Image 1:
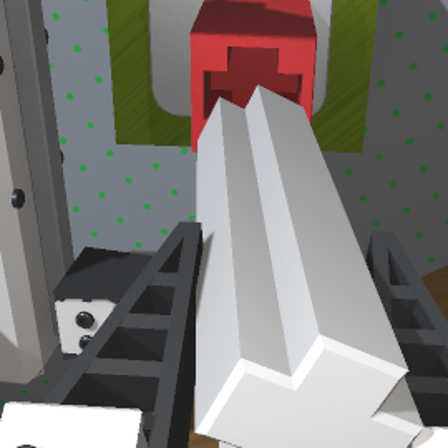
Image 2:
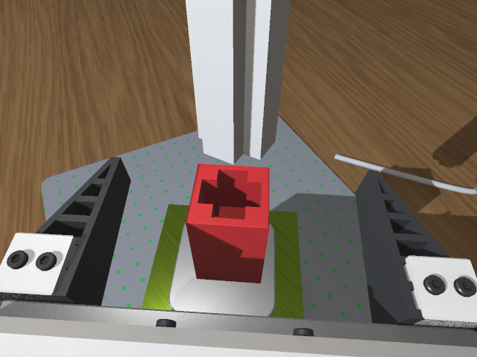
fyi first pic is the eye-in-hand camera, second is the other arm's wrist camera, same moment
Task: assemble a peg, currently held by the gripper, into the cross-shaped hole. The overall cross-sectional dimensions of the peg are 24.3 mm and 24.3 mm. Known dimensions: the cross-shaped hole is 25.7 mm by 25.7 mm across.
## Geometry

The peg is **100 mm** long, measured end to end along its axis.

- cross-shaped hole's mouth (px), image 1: [252, 97]
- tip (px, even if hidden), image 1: [255, 141]
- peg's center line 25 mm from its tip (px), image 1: [263, 183]
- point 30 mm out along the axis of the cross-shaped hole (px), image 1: [248, 136]
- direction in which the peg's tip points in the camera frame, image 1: [-0.08, -0.48, 0.87]
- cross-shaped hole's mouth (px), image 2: [230, 192]
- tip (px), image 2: [236, 141]
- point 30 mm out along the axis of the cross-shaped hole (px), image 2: [230, 137]
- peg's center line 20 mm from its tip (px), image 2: [236, 89]
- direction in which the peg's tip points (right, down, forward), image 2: [0.00, 0.72, 0.69]
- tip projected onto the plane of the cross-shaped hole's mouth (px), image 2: [236, 190]
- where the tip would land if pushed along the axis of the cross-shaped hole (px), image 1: [257, 105]
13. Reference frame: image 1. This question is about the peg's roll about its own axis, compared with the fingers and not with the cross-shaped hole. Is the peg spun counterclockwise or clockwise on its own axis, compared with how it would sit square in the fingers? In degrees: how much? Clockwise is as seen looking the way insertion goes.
26 degrees clockwise
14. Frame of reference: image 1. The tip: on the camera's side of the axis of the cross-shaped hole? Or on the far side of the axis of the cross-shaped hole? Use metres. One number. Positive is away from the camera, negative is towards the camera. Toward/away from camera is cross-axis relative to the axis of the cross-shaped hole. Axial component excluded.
0.0021
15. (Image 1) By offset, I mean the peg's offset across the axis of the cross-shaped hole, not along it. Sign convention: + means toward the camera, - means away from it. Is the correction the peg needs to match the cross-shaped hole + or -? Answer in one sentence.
The correction is +.
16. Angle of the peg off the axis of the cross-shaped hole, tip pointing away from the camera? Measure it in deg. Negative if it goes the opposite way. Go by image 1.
1
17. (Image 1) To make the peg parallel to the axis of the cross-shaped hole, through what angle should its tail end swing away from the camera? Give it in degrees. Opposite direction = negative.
1
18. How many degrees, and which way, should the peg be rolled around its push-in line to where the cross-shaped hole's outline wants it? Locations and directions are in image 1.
26° counterclockwise.
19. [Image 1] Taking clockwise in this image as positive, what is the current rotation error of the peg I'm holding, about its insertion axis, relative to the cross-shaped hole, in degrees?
+26°
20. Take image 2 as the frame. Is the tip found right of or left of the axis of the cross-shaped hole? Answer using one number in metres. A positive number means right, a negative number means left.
0.0022
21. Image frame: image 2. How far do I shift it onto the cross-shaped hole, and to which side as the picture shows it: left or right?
2.2 mm to the left
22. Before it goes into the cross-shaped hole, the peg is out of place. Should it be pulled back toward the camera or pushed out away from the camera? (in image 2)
Pulled back
